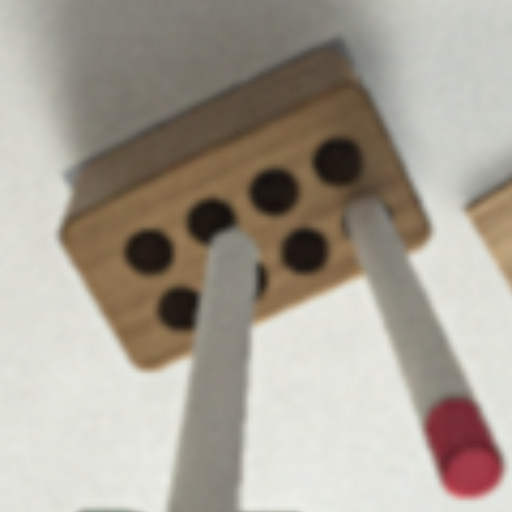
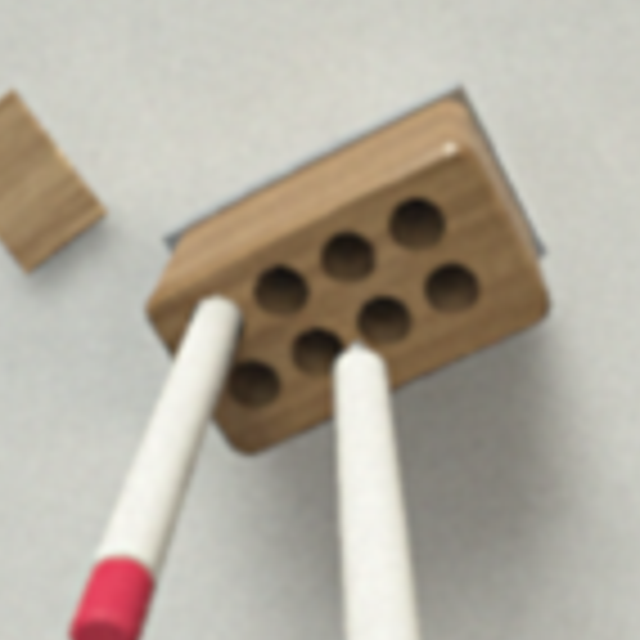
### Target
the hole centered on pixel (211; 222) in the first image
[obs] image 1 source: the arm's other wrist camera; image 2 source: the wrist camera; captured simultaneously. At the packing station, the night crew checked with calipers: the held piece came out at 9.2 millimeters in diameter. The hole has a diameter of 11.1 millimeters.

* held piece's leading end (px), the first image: x=236, y=226
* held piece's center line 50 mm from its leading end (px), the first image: x=225, y=319
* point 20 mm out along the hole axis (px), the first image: x=213, y=252
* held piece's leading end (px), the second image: x=357, y=342
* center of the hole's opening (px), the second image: x=384, y=321
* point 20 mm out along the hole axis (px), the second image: x=382, y=359
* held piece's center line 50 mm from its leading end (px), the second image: x=367, y=452
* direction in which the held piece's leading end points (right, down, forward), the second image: [-0.04, -0.54, 0.84]
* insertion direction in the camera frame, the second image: [0.03, -0.56, 0.83]
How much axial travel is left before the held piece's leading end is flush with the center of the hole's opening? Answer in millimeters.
Hard to tell at this size: probably 3 to 30 mm. A closer look would help.
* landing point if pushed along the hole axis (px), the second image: x=358, y=327
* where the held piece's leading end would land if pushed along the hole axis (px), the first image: x=235, y=215
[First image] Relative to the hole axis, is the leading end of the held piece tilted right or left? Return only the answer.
right
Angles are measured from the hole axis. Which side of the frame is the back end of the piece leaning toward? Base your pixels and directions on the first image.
Left
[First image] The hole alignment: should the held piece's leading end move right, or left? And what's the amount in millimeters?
left, 5.1 mm
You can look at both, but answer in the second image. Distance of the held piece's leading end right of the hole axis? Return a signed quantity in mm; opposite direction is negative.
-4.8
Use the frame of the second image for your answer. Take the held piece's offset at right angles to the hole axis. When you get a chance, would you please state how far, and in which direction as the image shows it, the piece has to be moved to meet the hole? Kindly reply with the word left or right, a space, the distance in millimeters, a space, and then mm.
right 4.8 mm
